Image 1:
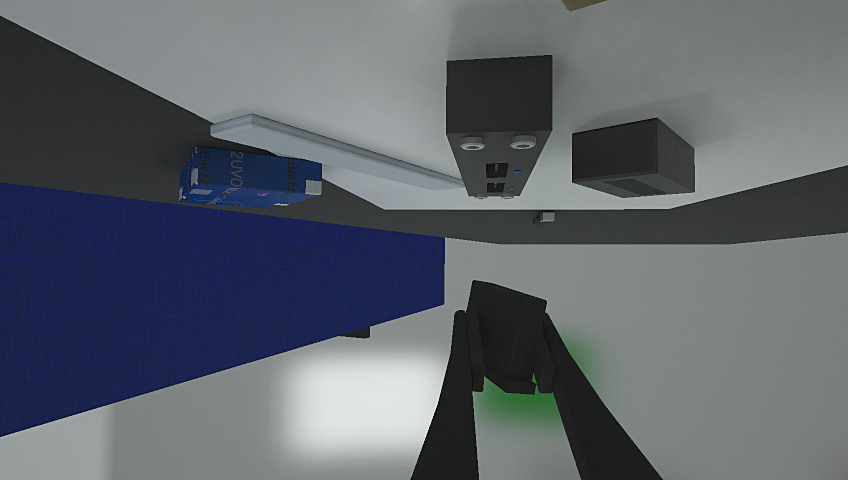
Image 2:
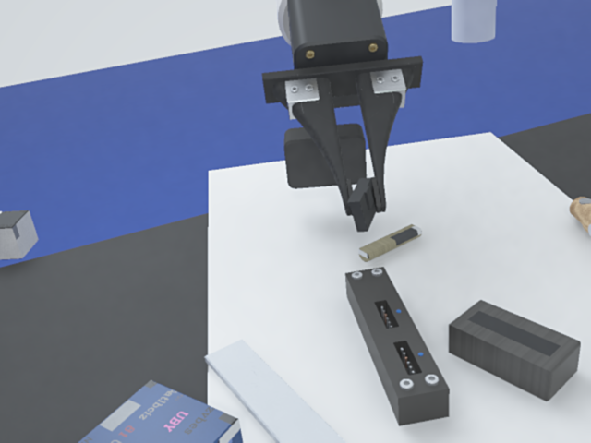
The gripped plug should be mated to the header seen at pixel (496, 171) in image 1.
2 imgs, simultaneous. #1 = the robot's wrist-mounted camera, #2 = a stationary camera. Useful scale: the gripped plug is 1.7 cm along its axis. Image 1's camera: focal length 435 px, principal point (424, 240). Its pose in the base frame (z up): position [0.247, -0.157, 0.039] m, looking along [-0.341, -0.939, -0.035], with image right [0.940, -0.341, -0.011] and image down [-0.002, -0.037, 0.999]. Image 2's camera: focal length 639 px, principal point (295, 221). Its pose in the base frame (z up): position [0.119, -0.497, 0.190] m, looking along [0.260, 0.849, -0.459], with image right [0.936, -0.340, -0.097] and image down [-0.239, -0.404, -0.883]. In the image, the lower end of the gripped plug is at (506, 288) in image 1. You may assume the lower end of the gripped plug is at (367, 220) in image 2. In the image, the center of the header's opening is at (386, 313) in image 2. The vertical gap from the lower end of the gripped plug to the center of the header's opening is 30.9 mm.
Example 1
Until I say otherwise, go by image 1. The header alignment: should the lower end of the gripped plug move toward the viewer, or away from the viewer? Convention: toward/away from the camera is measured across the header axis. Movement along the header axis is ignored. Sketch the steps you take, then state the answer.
Image 1: leading end at (506, 288), header at (496, 171)
Image 2: leading end at (367, 220), header at (386, 313)
Let g be the gap along the axis, d the offset away from image 1's camera, and s the offset to the right in image 1
s ≈ 2.4 mm
In image 1 it looks 23.7 mm out along the axis: 0.98 g + 0.19 d = 23.7
In image 2 it looks 44.9 mm out along the axis: 0.81 g - 0.57 d + 0.16 s = 44.9
Solving: g = 30.8 mm, d = -34.3 mm
=> away

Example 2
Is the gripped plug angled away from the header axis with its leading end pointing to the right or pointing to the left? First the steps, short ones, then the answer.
Leading end at (506, 288)
10 mm back along its center line: (496, 337)
If it were straight, that would be at (506, 338)
The difference has a component of 9.2 px to the left
At about 5.01 px/mm, that's 9.2 / 5.01 = 1.8 mm
Its tail end leans asin(1.8 / 10) = 10° that way, so its leading end points to the right
=> right

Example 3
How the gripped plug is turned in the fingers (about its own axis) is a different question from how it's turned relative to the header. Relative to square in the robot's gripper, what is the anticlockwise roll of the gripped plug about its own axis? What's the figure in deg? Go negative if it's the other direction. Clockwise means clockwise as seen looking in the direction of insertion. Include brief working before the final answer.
Across its leading end, its midline runs from (494, 287) to (517, 290)
Square in the fingers, that would run from (493, 286) to (519, 291)
So it's rolled about 22° clockwise
=> -22

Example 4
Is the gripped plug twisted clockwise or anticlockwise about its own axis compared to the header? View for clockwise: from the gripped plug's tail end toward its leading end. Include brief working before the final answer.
Across its leading end, its midline runs from (494, 287) to (517, 290)
Matched to the header, that would run from (492, 286) to (519, 291)
So it's rolled about 29° clockwise
=> clockwise
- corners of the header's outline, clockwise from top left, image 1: (485, 163), (508, 162), (505, 177), (486, 177)
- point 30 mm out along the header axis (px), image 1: (496, 276)
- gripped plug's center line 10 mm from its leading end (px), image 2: (363, 202)
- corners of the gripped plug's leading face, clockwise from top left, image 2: (367, 209), (378, 208), (368, 232), (356, 232)
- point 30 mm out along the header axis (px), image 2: (384, 257)
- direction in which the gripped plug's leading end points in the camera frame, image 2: [0.28, 0.84, 0.47]
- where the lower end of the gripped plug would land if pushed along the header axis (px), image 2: (370, 274)
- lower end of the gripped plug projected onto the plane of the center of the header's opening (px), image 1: (506, 138)
